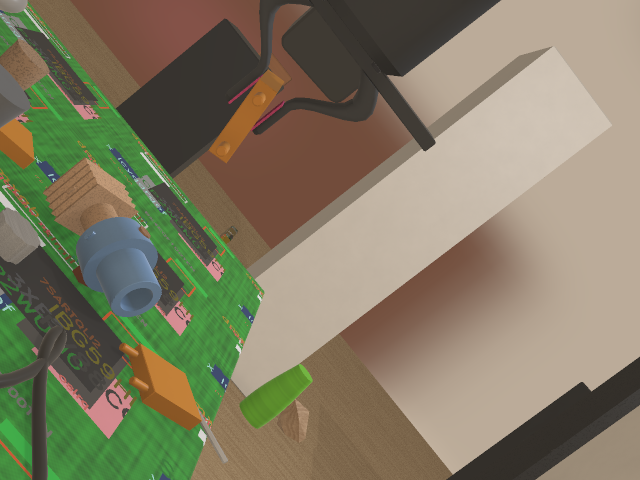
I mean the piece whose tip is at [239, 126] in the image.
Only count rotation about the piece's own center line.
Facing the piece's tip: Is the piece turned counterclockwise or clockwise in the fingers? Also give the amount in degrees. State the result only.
Counterclockwise, 15°

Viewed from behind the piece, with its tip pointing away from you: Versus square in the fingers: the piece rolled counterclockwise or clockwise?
Clockwise

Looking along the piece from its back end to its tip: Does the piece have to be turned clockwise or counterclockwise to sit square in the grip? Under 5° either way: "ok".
Counterclockwise
